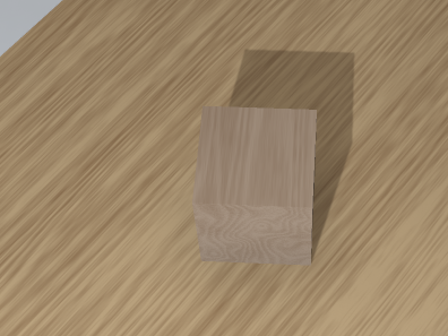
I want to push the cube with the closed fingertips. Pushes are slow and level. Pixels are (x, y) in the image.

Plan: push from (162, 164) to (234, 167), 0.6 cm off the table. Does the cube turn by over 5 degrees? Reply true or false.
true
